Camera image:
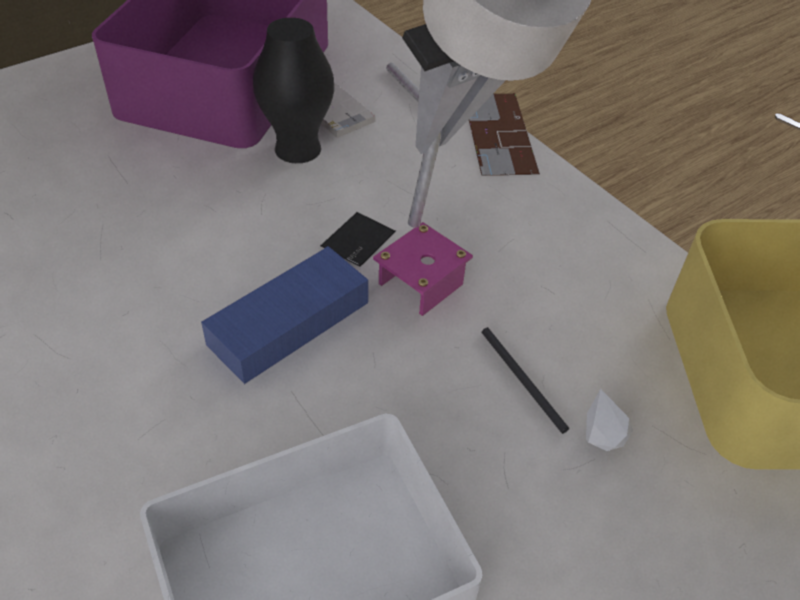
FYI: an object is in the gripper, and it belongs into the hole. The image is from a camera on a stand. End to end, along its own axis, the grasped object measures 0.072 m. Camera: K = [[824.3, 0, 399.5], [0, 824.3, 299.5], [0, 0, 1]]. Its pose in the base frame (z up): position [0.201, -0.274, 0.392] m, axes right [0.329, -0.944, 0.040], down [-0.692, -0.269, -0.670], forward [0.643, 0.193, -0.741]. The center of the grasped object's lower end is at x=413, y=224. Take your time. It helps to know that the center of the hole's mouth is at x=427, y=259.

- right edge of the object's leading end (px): x=419, y=225
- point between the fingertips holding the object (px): x=429, y=146
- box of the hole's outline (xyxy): [420, 254, 434, 264]
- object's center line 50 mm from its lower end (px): x=429, y=156
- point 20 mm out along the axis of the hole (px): x=430, y=235
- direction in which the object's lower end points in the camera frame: [-0.17, 0.73, 0.66]
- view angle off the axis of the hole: 45°
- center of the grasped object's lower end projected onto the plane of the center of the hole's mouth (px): x=412, y=242
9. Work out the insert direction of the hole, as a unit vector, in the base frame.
[0.00, 0.00, -1.00]
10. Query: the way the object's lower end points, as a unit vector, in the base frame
[-0.14, 0.09, -0.99]
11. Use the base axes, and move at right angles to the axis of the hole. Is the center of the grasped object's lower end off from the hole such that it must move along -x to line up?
yes
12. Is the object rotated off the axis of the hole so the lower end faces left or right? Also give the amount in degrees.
left, 7°
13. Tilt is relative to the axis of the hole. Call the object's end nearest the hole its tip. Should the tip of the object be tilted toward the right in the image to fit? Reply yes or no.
yes
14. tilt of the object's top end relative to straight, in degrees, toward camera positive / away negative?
-7°
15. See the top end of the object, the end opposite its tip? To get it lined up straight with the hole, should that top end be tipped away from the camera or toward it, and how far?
Toward the camera, 7 degrees.
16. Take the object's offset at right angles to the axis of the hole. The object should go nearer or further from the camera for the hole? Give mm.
Nearer, 14 mm.
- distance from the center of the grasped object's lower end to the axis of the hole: 17 mm
